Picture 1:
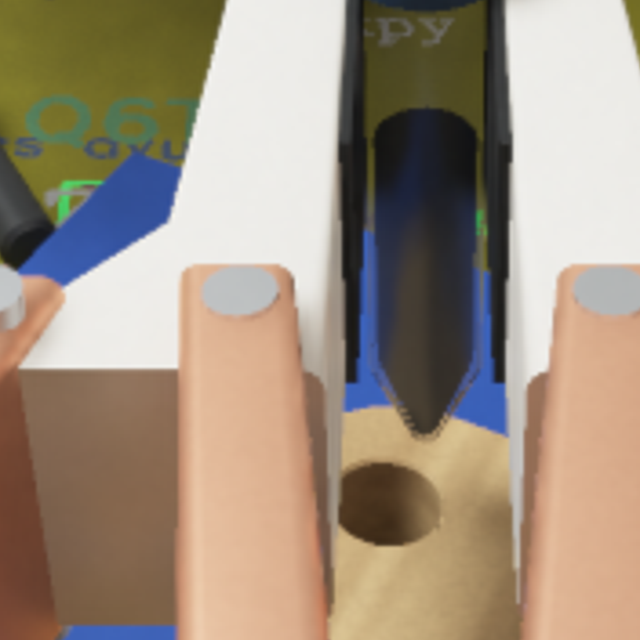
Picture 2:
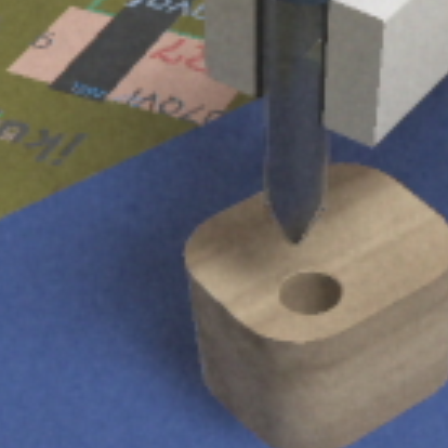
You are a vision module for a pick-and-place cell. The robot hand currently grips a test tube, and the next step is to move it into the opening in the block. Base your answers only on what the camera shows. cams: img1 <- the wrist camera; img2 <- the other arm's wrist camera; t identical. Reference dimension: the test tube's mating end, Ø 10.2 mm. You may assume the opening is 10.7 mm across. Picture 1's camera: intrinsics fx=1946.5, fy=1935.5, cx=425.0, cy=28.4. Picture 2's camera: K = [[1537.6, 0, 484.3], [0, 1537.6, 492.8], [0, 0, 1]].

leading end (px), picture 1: (425, 432)
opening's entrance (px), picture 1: (387, 500)
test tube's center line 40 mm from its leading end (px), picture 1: (425, 81)
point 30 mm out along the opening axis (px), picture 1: (415, 260)
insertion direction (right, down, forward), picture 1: [-0.09, 0.84, 0.54]
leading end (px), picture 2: (293, 242)
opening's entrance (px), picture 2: (310, 291)
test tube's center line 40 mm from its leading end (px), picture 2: (300, 42)
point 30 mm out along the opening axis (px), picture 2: (300, 149)
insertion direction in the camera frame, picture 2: [-0.04, 0.64, 0.77]
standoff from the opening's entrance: 9.7 mm
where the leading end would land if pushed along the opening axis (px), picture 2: (297, 284)
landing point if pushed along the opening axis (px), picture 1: (416, 505)
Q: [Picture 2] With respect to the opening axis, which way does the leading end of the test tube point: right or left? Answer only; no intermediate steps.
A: left
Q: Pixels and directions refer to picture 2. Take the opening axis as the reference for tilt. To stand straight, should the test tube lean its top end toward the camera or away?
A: away
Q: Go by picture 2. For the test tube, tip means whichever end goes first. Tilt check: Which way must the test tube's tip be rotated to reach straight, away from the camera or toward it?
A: The tip must be rotated 2.6° toward the camera.
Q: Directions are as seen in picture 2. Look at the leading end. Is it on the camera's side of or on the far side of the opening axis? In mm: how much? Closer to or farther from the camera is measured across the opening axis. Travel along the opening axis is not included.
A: far side, 1.8 mm
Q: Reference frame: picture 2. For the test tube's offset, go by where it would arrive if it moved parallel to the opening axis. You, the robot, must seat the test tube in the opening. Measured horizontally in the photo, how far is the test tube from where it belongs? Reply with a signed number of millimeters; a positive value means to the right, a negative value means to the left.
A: -2.2 mm
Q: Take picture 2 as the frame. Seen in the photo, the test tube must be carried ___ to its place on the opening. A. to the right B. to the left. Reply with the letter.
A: A
